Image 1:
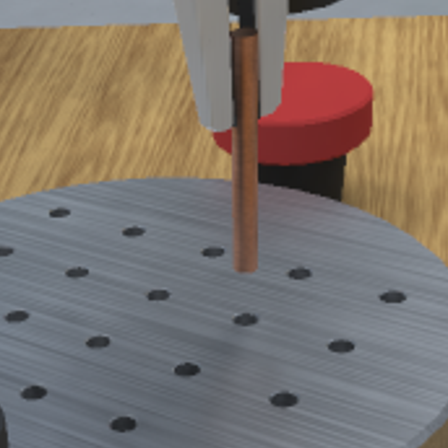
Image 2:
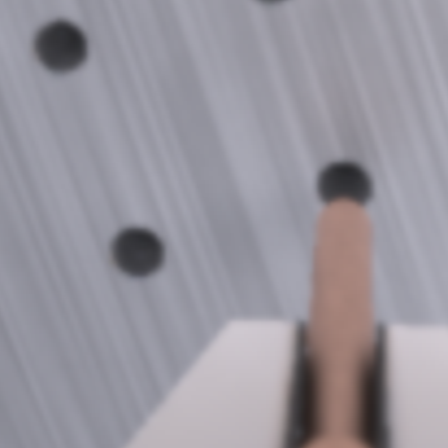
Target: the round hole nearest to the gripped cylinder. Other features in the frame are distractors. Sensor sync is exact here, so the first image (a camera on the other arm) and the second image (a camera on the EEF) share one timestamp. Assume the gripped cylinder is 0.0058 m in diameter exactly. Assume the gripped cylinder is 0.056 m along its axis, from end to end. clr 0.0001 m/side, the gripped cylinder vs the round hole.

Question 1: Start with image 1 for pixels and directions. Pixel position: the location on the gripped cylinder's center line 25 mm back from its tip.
(245,168)
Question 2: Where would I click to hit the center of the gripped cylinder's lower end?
(245,267)
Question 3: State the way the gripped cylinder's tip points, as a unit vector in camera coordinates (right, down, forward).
[0.12, 0.78, 0.61]
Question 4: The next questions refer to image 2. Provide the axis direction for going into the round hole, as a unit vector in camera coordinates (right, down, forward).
[-0.02, -0.26, 0.97]
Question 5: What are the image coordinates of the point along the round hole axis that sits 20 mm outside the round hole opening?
(341,245)
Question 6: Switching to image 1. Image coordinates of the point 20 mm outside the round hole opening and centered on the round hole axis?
(245,244)
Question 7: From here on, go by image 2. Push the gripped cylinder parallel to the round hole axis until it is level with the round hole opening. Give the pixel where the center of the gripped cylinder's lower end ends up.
(345,188)
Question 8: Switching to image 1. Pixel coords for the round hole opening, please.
(245,318)
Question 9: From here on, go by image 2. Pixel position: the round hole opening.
(344,188)
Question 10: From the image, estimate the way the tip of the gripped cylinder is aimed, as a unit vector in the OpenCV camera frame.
[-0.03, -0.26, 0.97]
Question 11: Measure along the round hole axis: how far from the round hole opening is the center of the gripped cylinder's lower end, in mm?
13.8 mm
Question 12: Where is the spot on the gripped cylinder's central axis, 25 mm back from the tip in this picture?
(340,314)
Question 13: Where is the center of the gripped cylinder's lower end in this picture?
(343,226)
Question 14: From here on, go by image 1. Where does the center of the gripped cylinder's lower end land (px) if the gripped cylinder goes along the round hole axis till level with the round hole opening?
(246,318)
